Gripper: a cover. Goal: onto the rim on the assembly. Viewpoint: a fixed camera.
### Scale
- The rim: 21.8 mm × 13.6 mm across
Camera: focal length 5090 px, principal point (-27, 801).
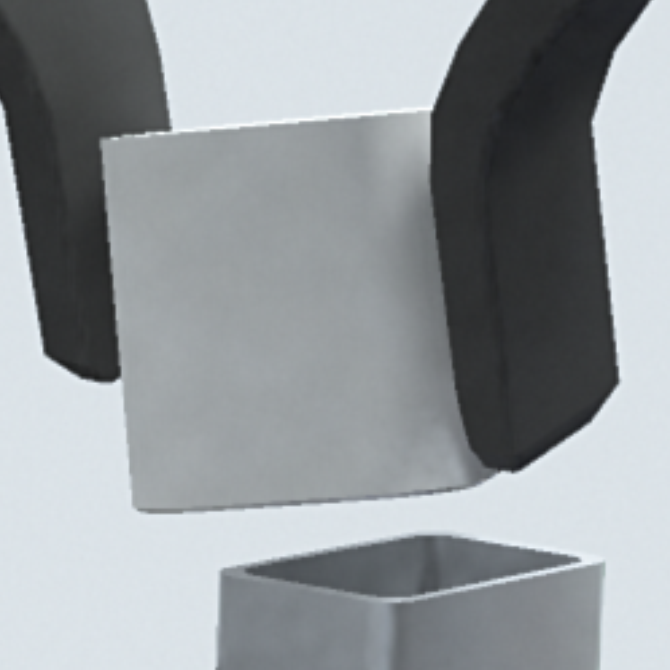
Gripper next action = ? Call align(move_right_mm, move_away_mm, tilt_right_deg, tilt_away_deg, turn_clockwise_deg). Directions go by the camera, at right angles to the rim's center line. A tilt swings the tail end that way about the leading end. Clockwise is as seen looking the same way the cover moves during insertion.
align(4.7, -3.9, 7, -5, 28)

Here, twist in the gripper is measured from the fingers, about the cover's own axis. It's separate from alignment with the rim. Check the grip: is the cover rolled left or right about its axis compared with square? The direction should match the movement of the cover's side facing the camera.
right

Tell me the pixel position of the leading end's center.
(336, 483)

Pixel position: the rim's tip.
(414, 565)

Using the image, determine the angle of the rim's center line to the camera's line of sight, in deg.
80°

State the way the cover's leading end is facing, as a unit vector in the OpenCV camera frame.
[0.09, 0.99, 0.13]

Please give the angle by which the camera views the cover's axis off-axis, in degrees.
86°

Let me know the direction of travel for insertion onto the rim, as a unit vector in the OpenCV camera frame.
[-0.02, 0.97, 0.23]

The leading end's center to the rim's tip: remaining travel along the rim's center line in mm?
4.0 mm

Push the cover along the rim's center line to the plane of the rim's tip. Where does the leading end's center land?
(333, 550)

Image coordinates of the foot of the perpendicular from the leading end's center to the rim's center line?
(417, 497)
